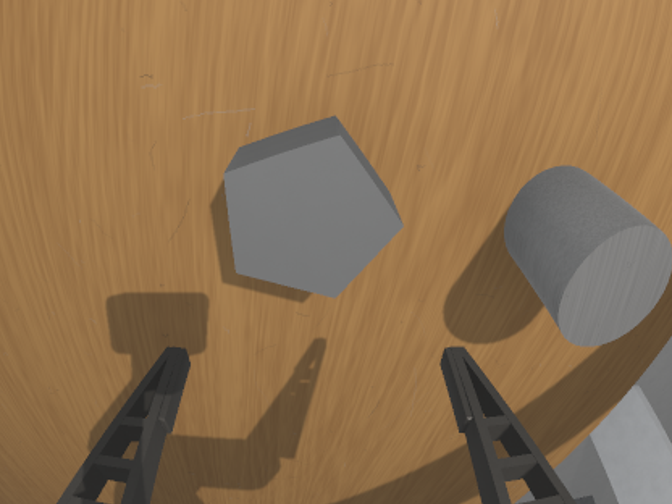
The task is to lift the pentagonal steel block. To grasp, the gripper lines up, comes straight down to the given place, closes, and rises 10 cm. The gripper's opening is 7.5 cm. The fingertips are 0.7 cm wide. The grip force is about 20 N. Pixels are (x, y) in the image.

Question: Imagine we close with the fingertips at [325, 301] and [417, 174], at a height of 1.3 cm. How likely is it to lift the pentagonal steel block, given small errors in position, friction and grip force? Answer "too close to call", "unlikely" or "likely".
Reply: unlikely
